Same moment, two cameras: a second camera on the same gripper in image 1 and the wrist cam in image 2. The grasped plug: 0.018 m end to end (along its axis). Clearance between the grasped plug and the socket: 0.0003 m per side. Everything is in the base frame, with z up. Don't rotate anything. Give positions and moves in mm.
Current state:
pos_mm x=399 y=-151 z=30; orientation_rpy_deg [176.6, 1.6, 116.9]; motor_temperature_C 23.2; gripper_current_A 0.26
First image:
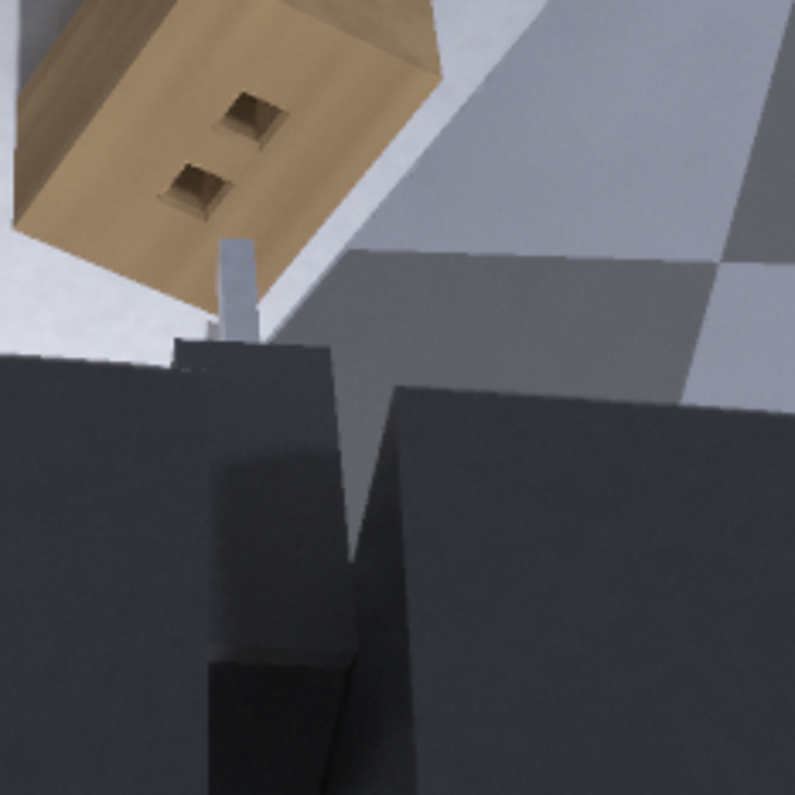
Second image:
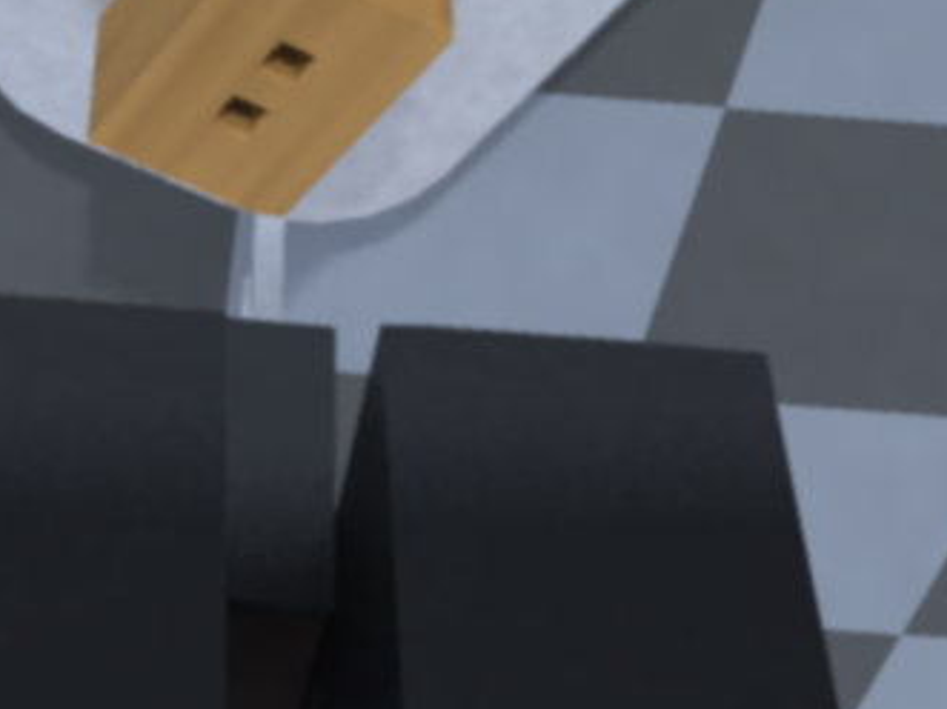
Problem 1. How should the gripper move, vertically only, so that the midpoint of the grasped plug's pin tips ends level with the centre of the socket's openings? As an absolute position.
x=399 y=-151 z=22
